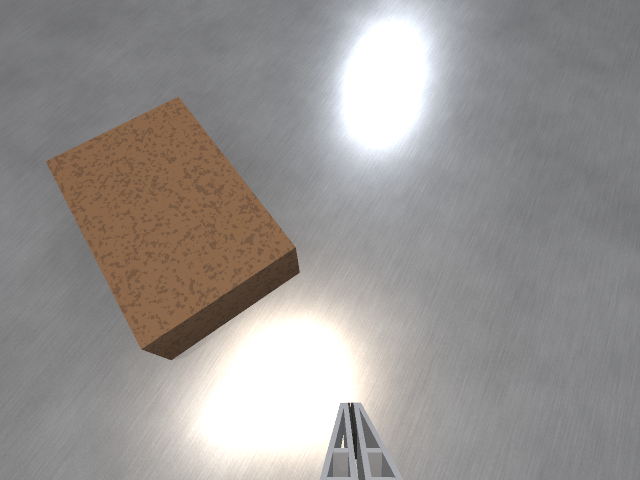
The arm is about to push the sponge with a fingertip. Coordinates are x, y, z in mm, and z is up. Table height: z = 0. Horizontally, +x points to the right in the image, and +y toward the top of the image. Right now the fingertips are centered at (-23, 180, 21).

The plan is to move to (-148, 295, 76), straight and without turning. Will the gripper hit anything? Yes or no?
No
